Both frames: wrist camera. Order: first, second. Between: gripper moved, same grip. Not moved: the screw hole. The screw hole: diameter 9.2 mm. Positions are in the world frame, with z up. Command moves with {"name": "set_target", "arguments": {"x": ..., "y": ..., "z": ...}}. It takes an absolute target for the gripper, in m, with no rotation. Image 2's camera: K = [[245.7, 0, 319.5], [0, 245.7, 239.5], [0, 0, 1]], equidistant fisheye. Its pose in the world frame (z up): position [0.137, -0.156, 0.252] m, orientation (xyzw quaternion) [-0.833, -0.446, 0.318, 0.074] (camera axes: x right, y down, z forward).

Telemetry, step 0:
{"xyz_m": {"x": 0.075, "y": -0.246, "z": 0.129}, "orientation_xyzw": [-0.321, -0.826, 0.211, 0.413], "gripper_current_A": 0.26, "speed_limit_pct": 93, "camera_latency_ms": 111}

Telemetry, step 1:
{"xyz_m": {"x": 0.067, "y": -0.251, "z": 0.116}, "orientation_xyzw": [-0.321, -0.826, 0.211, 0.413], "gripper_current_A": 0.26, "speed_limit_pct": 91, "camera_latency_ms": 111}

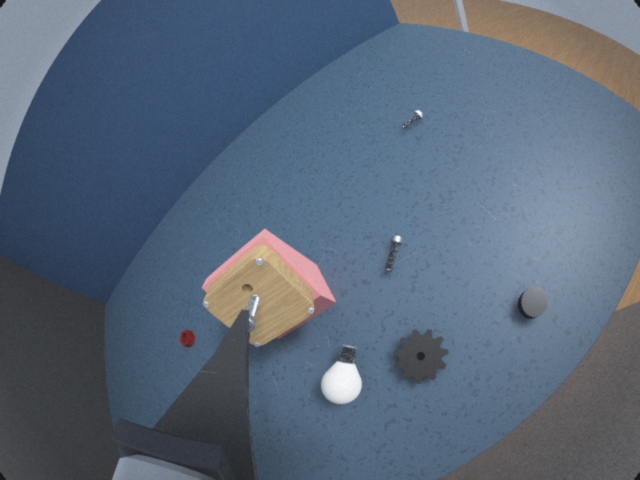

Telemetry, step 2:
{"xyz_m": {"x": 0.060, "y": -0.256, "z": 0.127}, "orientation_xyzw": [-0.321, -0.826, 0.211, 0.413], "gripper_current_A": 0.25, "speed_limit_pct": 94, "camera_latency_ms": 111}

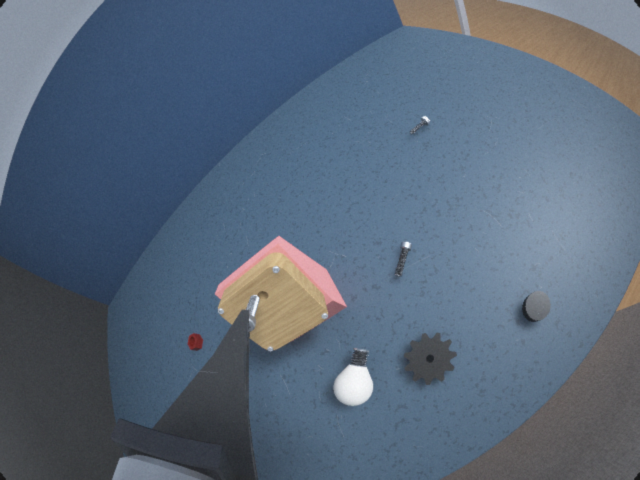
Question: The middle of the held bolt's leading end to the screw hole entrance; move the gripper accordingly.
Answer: {"name": "set_target", "arguments": {"x": 0.057, "y": -0.252, "z": 0.120}}

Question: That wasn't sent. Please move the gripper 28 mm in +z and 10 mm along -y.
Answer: {"name": "set_target", "arguments": {"x": 0.060, "y": -0.266, "z": 0.155}}

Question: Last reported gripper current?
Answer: 0.25 A
